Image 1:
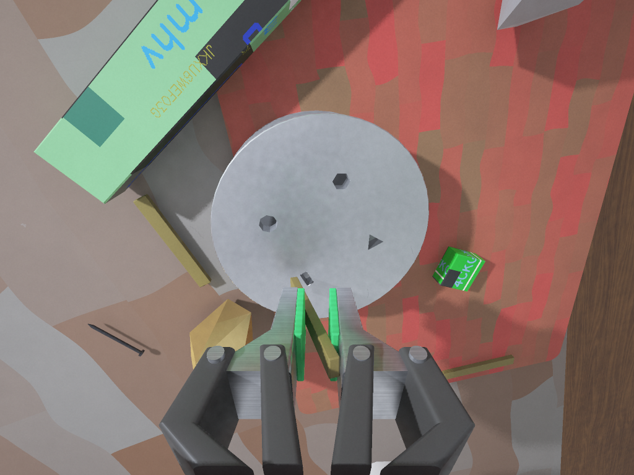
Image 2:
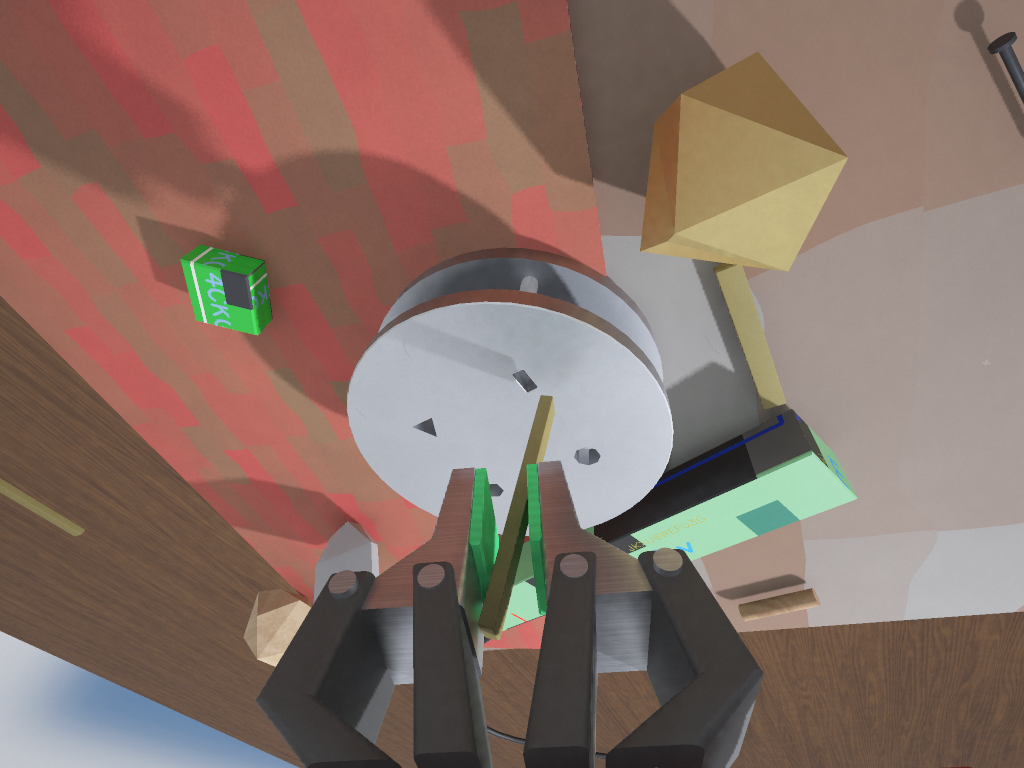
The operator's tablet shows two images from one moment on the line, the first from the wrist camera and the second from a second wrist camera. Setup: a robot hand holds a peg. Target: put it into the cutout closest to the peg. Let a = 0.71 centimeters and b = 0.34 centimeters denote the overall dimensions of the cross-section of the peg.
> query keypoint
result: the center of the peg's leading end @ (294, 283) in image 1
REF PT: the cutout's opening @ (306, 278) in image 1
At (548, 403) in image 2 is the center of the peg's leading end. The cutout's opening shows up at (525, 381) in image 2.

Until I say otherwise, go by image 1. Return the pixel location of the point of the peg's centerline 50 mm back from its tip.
(326, 350)
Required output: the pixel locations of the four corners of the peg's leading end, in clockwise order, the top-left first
(290, 277), (296, 277), (297, 289), (291, 290)
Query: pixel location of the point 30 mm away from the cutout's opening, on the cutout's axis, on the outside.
(314, 319)
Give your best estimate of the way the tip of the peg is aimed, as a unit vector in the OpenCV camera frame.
[-0.27, -0.28, 0.92]
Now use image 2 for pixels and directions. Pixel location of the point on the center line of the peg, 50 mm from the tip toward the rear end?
(499, 590)
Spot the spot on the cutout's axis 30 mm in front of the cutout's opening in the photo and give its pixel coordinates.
(512, 464)
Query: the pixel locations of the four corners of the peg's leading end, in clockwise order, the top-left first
(542, 394), (552, 395), (553, 411), (544, 410)
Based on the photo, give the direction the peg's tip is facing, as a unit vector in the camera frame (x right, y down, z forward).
[0.24, -0.73, 0.64]
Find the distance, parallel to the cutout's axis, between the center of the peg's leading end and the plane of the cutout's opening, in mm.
7 mm
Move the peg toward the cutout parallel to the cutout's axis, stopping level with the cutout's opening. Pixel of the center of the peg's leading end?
(549, 387)
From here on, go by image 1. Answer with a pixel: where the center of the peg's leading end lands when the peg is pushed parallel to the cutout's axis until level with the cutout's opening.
(293, 276)
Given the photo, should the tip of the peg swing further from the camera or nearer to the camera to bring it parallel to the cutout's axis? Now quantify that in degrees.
nearer, 7 degrees
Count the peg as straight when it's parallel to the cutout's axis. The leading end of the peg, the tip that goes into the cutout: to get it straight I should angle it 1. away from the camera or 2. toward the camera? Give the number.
2
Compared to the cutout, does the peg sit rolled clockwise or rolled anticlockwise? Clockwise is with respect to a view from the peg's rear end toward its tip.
clockwise
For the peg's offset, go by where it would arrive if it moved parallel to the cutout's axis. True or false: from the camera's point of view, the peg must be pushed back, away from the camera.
True
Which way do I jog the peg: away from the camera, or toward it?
away
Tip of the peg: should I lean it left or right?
Right.
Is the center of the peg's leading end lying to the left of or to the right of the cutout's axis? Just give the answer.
left
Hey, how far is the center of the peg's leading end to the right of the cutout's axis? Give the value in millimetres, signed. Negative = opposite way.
-6
